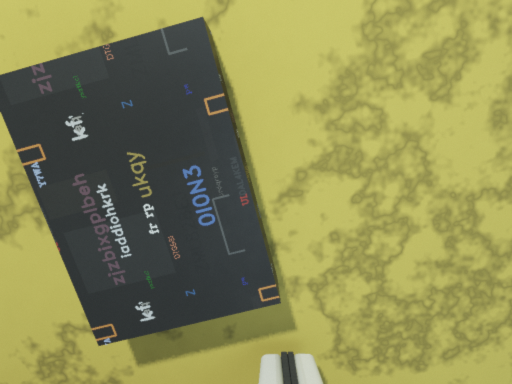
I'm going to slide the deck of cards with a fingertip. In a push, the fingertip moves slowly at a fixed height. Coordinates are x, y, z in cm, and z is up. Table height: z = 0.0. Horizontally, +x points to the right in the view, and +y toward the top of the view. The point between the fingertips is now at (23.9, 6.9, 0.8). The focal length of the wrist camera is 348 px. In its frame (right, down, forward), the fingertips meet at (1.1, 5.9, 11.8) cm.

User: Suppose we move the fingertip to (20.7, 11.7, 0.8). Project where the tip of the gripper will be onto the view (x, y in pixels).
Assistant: (187, 234)

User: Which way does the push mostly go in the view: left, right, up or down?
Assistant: up

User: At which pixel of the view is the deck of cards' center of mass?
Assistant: (153, 192)

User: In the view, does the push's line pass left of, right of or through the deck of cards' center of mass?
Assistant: Through it

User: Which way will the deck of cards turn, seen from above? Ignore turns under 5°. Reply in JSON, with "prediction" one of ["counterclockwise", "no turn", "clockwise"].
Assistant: {"prediction": "no turn"}

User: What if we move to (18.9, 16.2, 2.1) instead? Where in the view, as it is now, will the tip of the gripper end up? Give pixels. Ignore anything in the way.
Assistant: (96, 76)

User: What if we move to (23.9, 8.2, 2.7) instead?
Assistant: (293, 376)
